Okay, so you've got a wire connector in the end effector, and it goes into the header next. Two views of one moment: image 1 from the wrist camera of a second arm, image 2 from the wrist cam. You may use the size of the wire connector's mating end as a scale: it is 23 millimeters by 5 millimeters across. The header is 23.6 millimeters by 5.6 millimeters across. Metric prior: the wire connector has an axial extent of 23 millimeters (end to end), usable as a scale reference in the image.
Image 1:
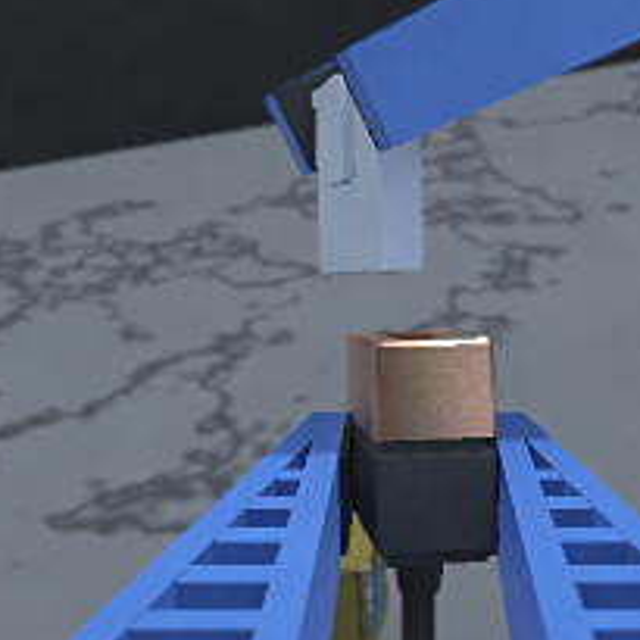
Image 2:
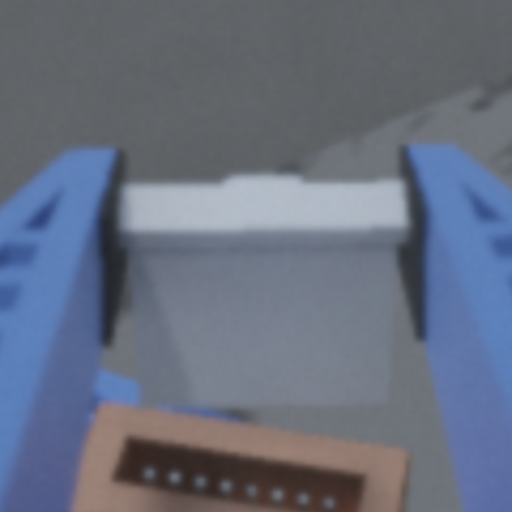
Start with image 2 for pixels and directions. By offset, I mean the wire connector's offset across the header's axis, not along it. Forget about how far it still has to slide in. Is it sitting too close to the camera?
No
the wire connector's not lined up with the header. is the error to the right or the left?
to the right
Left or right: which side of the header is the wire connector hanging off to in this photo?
right
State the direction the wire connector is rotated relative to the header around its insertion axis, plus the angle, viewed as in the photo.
counterclockwise, 13°
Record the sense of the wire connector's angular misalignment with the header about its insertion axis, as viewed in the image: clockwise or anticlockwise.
anticlockwise
